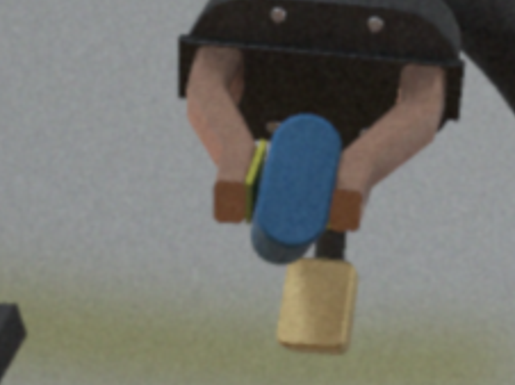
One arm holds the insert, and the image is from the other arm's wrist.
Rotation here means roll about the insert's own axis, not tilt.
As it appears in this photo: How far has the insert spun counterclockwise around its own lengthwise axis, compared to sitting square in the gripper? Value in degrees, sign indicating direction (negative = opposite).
-5

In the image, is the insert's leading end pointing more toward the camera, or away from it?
toward

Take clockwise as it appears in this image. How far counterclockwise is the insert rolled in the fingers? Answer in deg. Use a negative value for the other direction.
-5

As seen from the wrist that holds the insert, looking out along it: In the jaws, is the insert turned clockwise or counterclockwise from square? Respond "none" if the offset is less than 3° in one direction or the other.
counterclockwise
